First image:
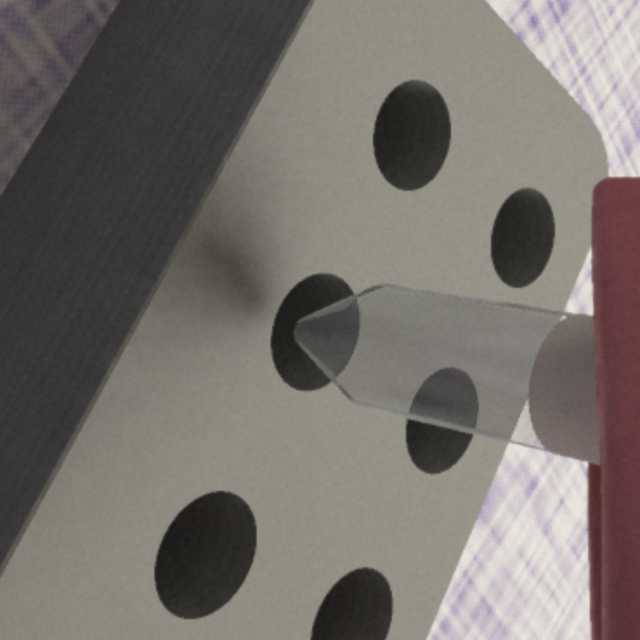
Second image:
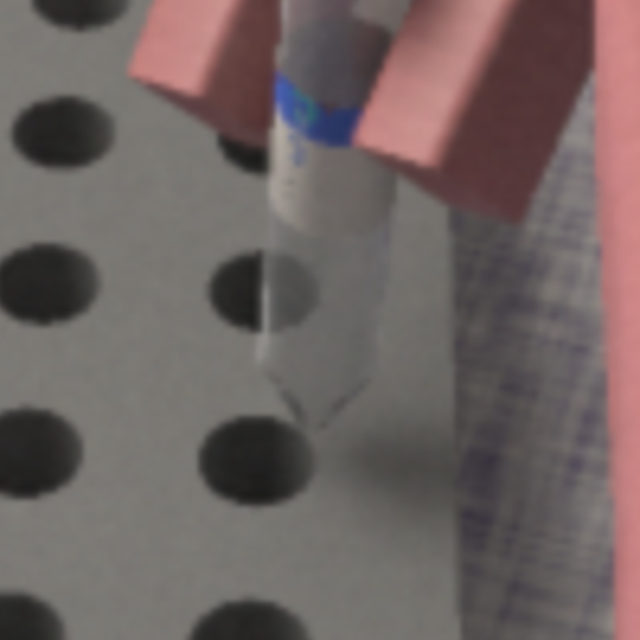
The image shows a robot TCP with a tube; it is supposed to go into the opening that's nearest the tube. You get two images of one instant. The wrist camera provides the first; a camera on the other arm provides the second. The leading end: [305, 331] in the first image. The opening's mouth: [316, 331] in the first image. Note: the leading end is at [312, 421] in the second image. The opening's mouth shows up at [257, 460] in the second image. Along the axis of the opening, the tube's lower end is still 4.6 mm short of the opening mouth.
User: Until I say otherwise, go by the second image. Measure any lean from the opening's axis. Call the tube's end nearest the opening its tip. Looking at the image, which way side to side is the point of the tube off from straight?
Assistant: Left
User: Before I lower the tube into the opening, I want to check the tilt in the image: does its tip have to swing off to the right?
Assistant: Yes
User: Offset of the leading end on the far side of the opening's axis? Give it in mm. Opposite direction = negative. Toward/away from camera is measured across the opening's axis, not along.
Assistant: 1.7
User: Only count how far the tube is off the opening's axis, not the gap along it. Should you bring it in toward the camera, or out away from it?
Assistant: In toward the camera
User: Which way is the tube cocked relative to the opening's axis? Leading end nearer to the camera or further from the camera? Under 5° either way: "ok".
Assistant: ok
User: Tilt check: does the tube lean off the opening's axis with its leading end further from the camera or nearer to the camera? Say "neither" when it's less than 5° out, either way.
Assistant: neither
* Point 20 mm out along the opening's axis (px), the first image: [456, 366]
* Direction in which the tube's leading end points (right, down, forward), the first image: [-0.77, -0.03, 0.64]
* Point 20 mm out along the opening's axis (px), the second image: [257, 333]
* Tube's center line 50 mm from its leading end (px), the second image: [343, 75]
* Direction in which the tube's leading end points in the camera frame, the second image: [-0.11, 0.74, 0.66]
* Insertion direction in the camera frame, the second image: [-0.07, 0.76, 0.65]
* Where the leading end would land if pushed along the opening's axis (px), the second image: [312, 449]
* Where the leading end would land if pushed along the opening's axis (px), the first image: [275, 323]
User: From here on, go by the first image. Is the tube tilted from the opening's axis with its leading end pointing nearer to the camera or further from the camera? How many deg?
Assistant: Further, 2°
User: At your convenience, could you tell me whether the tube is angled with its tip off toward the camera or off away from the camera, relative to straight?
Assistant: Away
